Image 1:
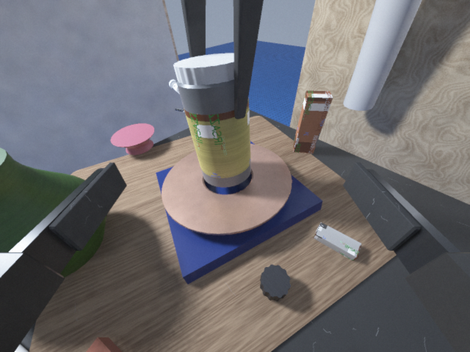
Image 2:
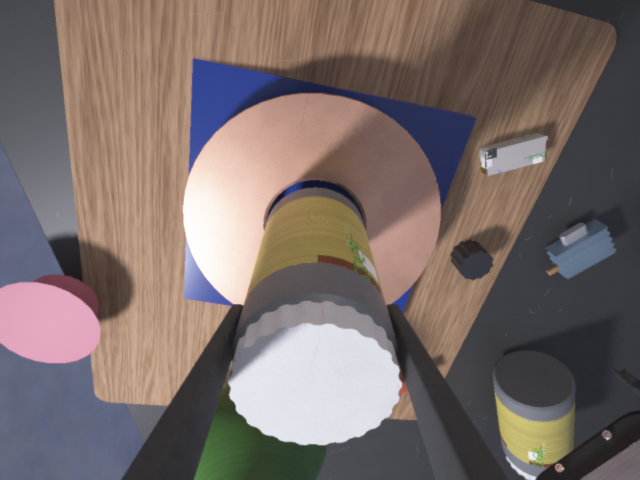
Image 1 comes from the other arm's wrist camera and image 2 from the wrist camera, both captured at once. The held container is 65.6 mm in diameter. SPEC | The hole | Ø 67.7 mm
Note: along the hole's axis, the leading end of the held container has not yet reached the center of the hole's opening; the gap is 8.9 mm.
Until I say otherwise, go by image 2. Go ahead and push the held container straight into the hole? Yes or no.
Yes. It's lined up and straight, so guide it straight in.
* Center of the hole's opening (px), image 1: (227, 175)
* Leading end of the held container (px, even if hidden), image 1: (227, 170)
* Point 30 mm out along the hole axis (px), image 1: (225, 158)
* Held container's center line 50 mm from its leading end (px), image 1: (221, 138)
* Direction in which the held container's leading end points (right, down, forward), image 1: [0.09, 0.74, 0.67]
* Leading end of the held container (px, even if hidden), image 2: (314, 233)
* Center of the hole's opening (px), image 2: (314, 227)
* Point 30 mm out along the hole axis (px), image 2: (314, 248)
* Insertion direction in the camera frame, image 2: [0.00, -0.46, 0.89]
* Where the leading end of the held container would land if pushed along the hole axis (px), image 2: (314, 227)
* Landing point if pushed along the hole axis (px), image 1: (227, 175)
